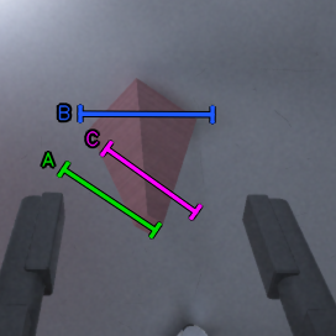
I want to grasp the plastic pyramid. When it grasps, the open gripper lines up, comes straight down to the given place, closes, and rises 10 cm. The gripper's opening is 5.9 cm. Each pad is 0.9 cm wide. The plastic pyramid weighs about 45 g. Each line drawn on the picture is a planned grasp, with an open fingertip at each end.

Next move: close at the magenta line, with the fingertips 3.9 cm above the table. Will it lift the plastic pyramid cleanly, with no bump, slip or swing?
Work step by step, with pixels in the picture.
Open fingertips: (106, 148) and (195, 212)
Way in: clear.
The fingers overlap it by 2.6 cm from their tips.
Width at the pads: 2.2 cm
Once gripped, the pads press on it about 15° from head-on.
Weight: about 45 g
Center of mass: (143, 148), 0.0 cm horizontally from the middle of where it's gripped
The pads can hold that.
Answer: Yes
